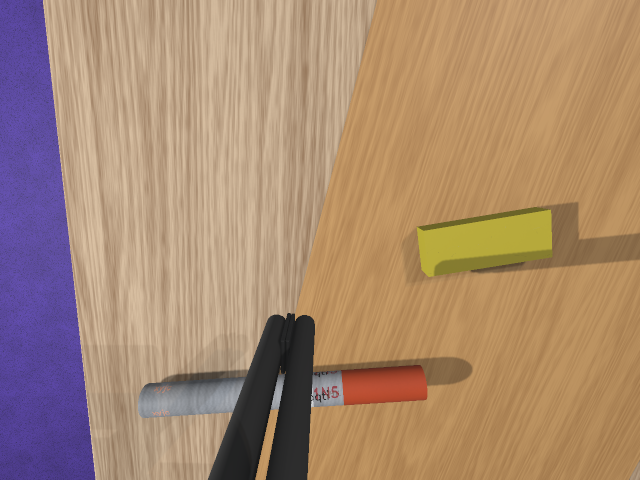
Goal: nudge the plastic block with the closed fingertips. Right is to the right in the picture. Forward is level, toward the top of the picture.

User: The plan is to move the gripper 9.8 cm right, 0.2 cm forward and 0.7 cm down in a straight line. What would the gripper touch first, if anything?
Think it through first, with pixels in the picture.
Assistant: Path of the gripper's tip: [291, 327] to [564, 312]
Height above the table: 5.0 cm to 4.3 cm
Nothing is in the way.
Answer: Nothing
